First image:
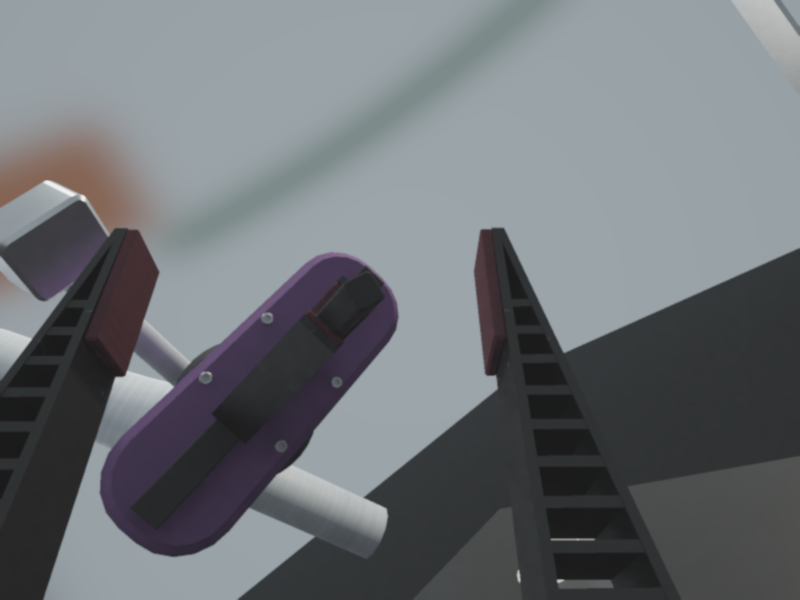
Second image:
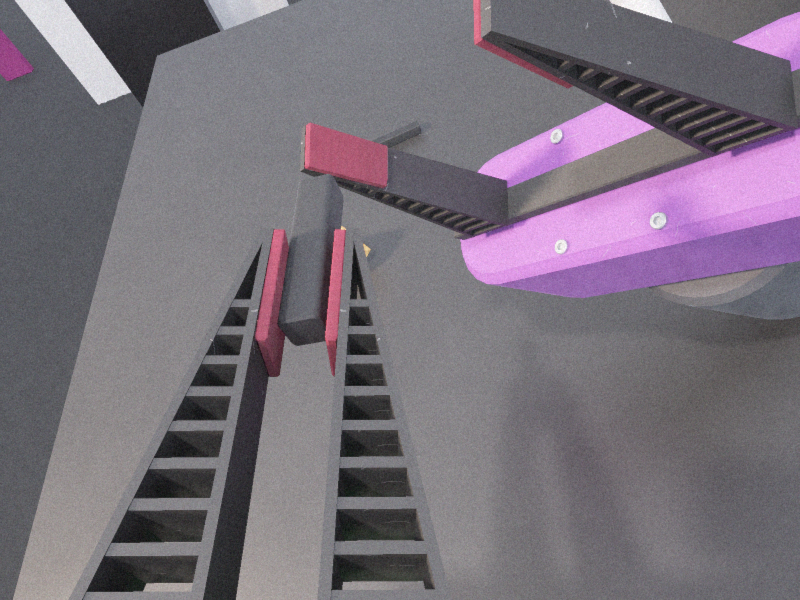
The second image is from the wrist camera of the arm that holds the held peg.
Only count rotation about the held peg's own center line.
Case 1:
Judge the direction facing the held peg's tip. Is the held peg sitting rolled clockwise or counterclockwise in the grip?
Clockwise
